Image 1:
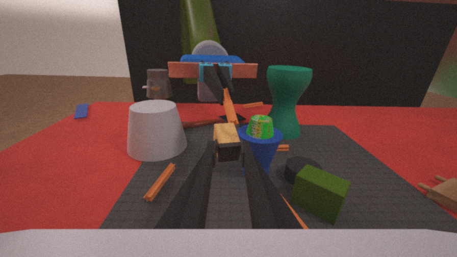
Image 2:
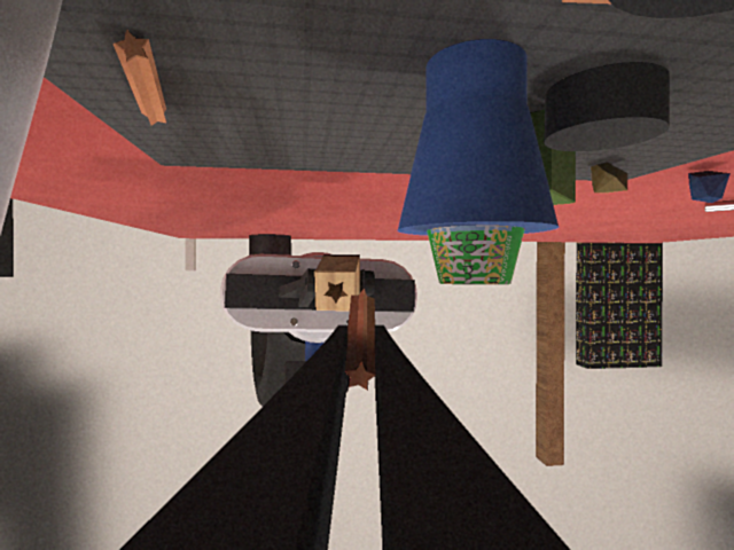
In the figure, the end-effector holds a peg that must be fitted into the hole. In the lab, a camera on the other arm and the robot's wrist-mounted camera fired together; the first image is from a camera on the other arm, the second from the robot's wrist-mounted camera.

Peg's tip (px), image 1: [233, 123]
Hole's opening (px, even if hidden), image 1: [223, 130]
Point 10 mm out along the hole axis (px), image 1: [220, 122]
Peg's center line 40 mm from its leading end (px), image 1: [226, 96]
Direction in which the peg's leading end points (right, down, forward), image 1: [0.16, 0.66, -0.73]
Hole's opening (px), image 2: [335, 291]
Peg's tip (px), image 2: [362, 300]
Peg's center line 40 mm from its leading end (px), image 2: [360, 357]
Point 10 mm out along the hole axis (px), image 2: [332, 301]
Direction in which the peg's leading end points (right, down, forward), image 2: [0.00, -0.31, 0.95]
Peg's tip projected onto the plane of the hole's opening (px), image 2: [363, 293]
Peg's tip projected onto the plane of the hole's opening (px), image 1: [235, 129]
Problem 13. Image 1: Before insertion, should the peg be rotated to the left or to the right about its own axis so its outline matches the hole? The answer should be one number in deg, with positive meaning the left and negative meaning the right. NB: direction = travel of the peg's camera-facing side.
27
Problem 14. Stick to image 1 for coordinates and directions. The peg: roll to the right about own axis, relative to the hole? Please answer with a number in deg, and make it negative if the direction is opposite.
27
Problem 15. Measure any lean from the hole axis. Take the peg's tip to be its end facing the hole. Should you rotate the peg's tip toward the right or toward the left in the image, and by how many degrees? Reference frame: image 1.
Toward the right, 2°
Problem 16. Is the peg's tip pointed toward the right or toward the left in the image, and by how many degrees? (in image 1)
Toward the left, 2°
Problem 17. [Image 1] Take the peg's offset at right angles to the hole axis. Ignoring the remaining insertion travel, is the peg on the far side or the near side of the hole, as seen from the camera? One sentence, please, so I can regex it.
It is on the far side.
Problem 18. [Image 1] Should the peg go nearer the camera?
Yes
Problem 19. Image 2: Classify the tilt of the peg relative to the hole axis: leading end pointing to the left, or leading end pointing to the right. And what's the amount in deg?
Left, 2 deg
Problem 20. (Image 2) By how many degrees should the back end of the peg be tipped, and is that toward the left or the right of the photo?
2°, toward the left.
